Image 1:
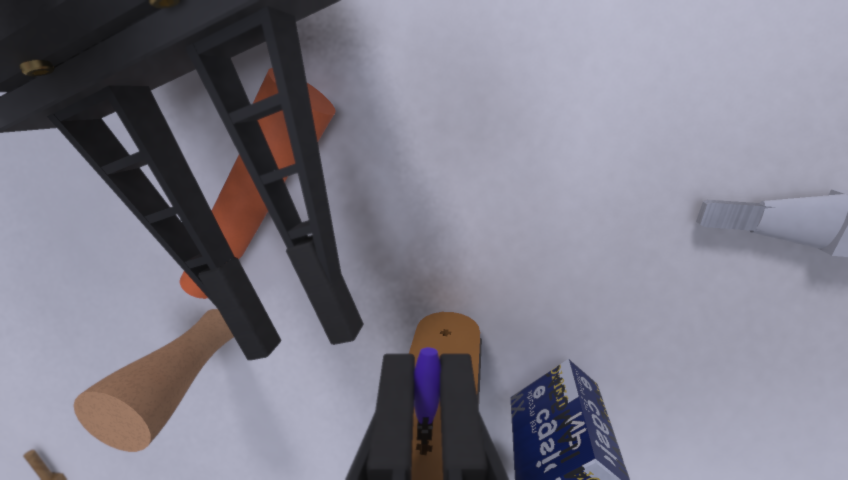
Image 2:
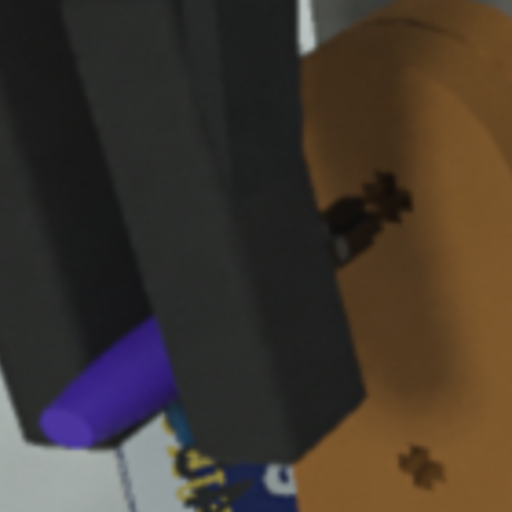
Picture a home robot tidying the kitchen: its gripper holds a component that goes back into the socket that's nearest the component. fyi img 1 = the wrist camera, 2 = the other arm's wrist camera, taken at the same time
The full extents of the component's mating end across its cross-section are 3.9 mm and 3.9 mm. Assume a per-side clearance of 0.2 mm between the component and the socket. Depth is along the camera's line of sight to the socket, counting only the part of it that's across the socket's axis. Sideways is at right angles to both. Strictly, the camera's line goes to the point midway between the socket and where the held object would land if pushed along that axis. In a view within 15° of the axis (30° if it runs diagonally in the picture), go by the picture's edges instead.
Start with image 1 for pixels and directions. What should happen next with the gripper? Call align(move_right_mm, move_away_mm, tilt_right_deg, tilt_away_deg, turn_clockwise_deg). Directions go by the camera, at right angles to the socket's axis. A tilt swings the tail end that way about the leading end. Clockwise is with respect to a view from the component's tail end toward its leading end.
align(0.0, 0.0, -2, 1, 9)

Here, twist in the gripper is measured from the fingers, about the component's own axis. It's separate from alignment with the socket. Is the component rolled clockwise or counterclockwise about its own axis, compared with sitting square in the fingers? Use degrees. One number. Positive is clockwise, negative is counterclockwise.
0

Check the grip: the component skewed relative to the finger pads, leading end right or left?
left

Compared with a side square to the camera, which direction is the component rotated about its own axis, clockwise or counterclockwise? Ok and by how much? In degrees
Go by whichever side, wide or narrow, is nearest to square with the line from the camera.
counterclockwise, 2°
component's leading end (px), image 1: [424, 437]
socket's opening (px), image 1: [424, 447]
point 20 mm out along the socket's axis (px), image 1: [424, 389]
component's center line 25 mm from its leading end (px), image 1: [428, 362]
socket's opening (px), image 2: [387, 197]
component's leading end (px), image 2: [360, 219]
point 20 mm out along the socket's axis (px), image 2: [216, 333]
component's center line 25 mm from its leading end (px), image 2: [109, 398]
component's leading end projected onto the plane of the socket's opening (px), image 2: [387, 197]
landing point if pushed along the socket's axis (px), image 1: [424, 447]
